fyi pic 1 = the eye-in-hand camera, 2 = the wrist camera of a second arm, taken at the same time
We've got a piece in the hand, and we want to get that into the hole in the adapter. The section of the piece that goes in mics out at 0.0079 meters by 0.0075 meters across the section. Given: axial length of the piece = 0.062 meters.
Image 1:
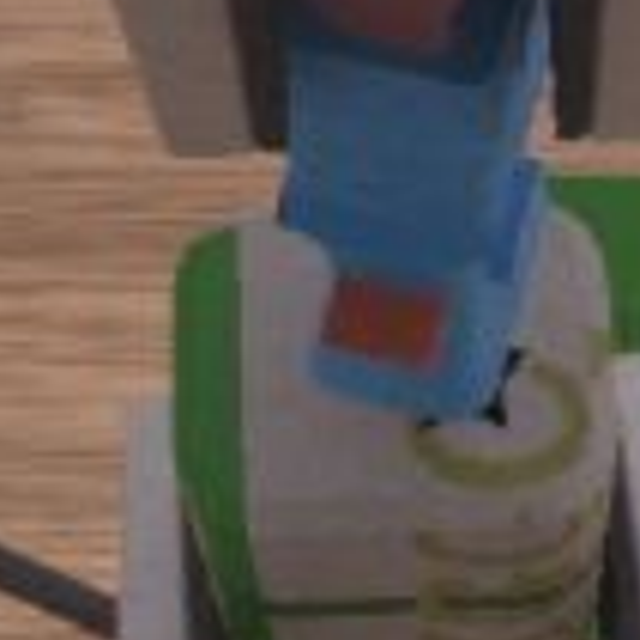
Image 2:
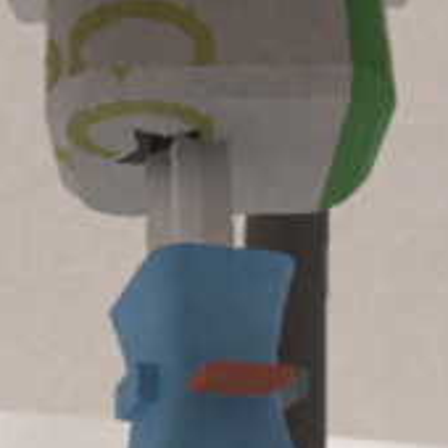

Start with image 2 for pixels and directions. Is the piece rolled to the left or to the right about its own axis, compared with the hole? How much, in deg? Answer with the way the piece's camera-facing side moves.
right, 17°

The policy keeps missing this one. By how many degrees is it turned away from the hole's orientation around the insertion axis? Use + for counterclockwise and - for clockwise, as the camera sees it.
-17°
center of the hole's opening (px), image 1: x=461, y=375
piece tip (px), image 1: x=432, y=375
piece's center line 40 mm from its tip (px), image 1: x=416, y=15
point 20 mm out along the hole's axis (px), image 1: x=459, y=221
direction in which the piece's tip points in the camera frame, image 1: [0.00, 0.28, 0.96]
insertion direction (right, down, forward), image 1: [0.00, 0.28, 0.96]
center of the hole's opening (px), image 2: x=168, y=152
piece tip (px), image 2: x=191, y=153
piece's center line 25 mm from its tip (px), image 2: x=201, y=425
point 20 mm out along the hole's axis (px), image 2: x=175, y=365
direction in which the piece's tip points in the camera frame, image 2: [-0.05, -0.93, 0.36]
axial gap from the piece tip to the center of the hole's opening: 0 mm
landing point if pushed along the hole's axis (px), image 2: x=191, y=152
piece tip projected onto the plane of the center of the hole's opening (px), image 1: x=432, y=376
